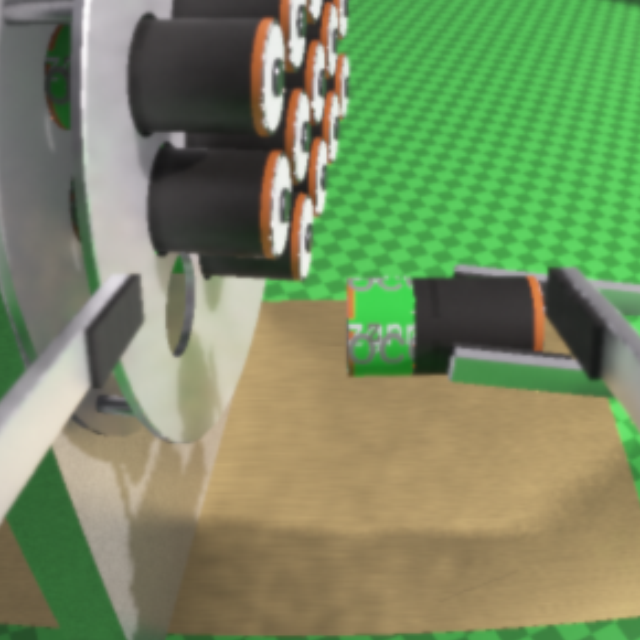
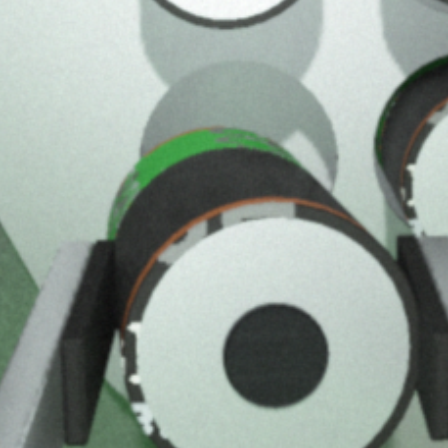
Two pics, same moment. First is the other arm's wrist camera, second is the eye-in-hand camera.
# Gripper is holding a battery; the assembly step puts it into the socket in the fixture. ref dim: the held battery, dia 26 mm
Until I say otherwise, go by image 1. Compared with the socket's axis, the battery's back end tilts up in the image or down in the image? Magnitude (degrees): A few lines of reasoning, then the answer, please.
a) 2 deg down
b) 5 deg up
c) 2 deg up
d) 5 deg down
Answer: Tip at (346, 327)
50 mm back along its center line: (534, 324)
If it were straight, that would be at (536, 339)
The difference has a component of 15.4 px up in the image
At about 3.8 px/mm, that's 15.4 / 3.8 = 4.1 mm
Its back end leans asin(4.1 / 50) = 5° that way, so its tip points down in the image
So: b

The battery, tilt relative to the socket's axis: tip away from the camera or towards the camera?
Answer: Towards

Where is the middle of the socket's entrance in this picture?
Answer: (181, 304)

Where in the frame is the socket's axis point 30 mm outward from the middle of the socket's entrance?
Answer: (290, 312)

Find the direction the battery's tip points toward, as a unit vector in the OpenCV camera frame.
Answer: [-1.00, 0.01, 0.02]

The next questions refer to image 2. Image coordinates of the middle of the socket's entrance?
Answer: (238, 159)

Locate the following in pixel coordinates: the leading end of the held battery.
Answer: (217, 237)

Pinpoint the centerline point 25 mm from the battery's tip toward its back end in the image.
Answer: (241, 286)

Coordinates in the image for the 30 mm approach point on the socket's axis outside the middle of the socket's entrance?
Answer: (236, 197)

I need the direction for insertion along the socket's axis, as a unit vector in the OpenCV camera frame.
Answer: [0.01, -0.20, 0.98]

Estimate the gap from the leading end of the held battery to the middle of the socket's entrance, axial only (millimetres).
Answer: 45.1

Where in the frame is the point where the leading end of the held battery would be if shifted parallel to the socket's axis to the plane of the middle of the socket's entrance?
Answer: (224, 172)

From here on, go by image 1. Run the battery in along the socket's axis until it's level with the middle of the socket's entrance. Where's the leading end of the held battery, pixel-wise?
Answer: (180, 315)
